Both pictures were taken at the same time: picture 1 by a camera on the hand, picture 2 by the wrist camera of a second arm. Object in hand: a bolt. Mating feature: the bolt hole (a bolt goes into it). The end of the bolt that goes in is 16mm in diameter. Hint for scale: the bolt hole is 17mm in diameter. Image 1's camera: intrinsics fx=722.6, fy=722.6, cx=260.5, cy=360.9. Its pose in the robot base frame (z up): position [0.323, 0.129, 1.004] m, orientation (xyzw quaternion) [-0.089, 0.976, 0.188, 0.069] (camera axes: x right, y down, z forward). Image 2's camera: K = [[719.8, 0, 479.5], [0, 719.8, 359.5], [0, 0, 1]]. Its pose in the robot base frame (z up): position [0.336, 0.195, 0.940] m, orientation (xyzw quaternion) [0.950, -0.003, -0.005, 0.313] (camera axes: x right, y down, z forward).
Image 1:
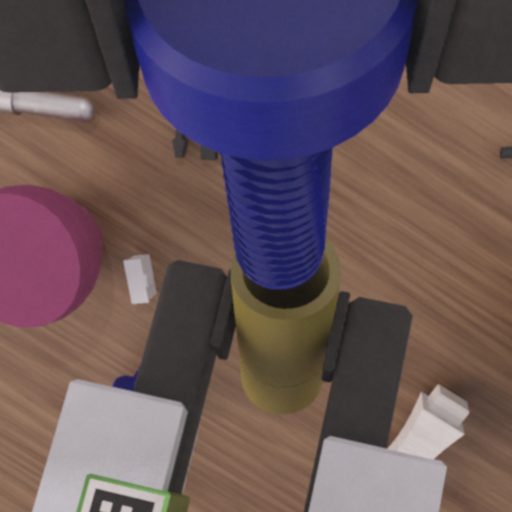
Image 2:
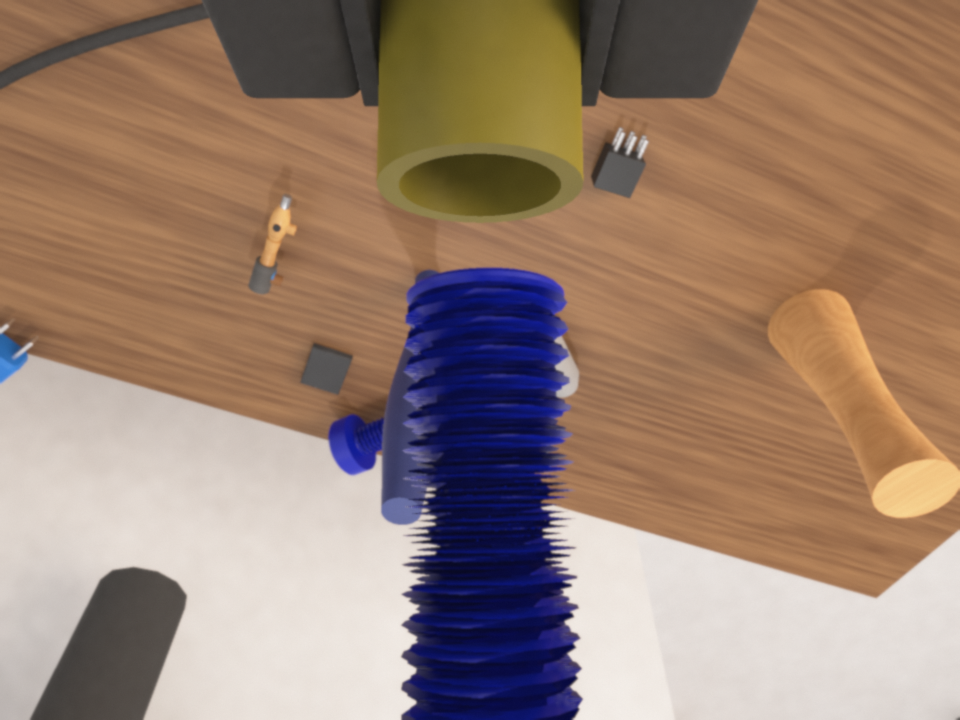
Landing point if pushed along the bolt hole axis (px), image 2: (485, 175)
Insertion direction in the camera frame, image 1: [0.01, 0.40, 0.92]
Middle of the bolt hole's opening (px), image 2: (479, 188)
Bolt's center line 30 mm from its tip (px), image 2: (490, 614)
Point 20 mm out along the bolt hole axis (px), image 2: (479, 377)

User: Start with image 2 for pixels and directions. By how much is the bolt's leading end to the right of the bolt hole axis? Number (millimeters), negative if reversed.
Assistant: 0.5

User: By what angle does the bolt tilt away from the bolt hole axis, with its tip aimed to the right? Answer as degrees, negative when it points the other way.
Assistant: -1
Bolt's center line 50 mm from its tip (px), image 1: (272, 35)
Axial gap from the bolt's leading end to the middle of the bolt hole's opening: 12.0 mm
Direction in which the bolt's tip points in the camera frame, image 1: [0.04, 0.34, 0.94]

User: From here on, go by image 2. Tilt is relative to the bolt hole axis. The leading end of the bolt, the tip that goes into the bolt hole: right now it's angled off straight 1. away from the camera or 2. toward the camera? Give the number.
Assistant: 1
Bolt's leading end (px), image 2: (485, 292)
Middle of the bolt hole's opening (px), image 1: (285, 270)
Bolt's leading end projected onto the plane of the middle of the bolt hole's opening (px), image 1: (279, 284)

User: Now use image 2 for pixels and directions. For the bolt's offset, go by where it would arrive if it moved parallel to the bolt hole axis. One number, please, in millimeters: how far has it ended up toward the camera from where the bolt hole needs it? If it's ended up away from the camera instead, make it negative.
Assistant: +3.4 mm

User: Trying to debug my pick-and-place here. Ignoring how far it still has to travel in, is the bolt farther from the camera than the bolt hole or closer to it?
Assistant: Closer
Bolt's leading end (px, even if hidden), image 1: (280, 251)
